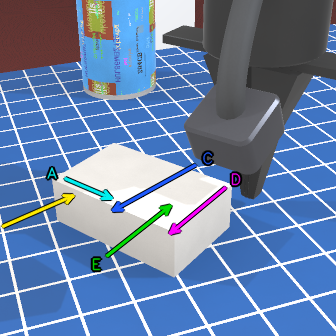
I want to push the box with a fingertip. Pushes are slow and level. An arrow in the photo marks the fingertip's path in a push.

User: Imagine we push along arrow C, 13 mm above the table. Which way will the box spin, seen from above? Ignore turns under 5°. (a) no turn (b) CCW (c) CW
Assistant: b
